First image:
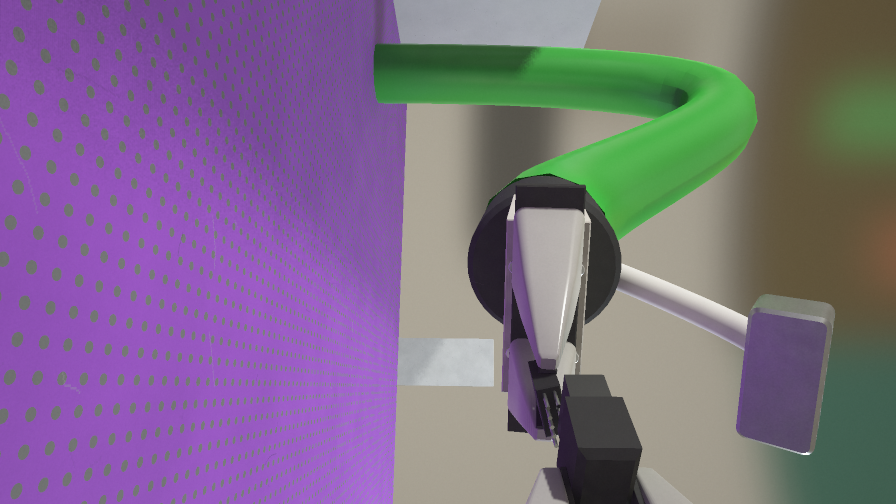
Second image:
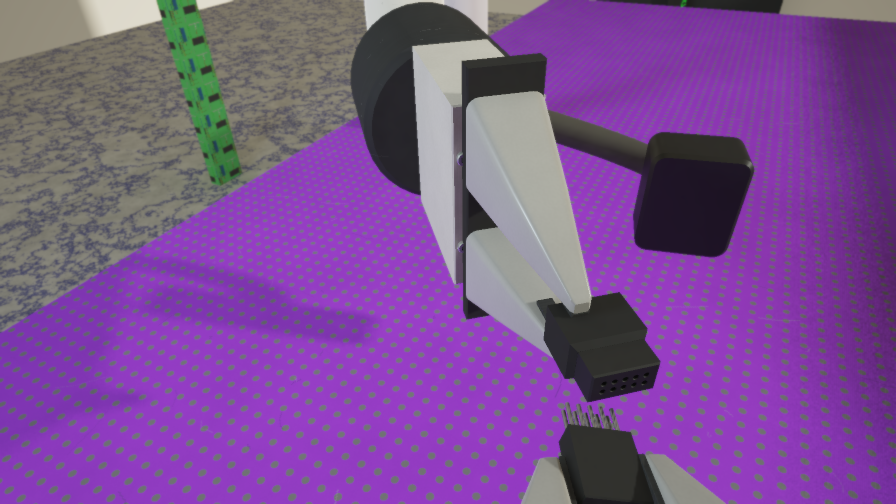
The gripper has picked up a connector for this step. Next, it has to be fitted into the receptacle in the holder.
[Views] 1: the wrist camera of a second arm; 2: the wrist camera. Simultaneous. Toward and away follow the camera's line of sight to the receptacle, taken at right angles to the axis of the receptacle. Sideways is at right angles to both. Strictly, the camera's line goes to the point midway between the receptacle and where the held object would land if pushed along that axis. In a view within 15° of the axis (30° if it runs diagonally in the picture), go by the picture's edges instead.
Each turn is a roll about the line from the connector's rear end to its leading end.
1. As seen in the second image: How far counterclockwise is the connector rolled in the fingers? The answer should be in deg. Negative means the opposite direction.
-14
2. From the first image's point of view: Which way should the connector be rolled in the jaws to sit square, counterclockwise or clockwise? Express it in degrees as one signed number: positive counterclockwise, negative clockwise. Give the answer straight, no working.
-14
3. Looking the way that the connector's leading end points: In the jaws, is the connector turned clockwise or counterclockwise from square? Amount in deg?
14 degrees clockwise
